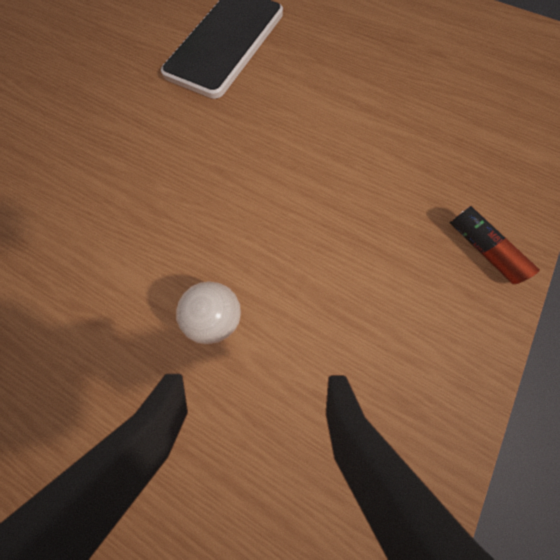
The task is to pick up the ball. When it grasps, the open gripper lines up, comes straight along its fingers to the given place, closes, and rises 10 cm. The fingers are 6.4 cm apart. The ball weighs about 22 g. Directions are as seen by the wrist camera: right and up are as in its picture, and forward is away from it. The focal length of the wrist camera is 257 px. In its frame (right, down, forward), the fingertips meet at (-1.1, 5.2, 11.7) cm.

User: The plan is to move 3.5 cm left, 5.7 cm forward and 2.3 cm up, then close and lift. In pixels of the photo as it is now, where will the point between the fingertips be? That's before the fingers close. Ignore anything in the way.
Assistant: (211, 322)

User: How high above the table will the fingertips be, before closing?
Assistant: 1.8 cm

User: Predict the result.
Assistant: It's held firmly, and lifts cleanly.

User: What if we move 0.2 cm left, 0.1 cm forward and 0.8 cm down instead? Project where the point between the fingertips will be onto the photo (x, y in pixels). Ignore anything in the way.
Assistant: (251, 412)

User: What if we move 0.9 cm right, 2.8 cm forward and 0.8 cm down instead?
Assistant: (276, 387)

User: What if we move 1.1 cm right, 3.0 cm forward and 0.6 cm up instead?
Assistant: (279, 360)

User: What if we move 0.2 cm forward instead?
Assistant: (256, 393)

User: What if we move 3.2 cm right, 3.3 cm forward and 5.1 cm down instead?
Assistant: (316, 458)

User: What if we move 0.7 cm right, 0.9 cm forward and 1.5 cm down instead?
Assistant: (272, 417)

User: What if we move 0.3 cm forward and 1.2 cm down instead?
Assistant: (256, 420)

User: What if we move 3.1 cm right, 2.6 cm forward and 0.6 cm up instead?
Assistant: (316, 363)
